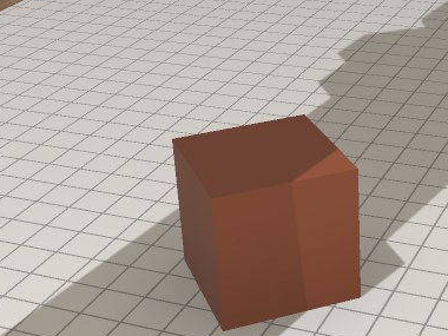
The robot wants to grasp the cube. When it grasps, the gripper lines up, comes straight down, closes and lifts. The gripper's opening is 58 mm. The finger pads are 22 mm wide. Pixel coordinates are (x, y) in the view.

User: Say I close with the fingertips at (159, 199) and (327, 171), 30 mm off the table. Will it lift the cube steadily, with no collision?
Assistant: Yes.
